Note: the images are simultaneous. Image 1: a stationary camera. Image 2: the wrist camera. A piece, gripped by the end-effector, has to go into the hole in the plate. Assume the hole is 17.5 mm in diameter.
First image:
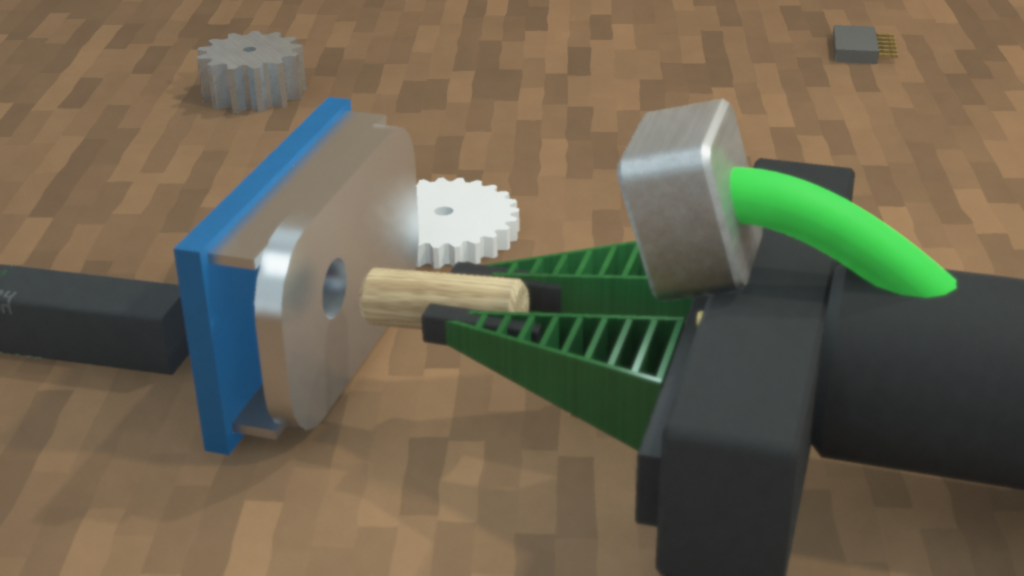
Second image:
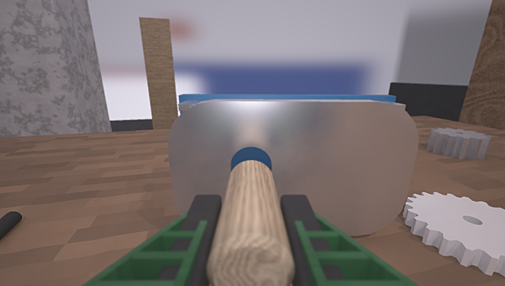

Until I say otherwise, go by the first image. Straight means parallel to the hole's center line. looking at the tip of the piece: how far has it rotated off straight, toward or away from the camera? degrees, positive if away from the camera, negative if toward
+2°
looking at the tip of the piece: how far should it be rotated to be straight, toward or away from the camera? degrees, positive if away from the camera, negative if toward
-2°
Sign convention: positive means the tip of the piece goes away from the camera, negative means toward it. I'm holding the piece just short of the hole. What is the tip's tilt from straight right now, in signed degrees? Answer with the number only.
2
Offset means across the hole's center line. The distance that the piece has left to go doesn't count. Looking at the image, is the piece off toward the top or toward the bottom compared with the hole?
It's off toward the bottom of the image.
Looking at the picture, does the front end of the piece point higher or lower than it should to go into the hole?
lower
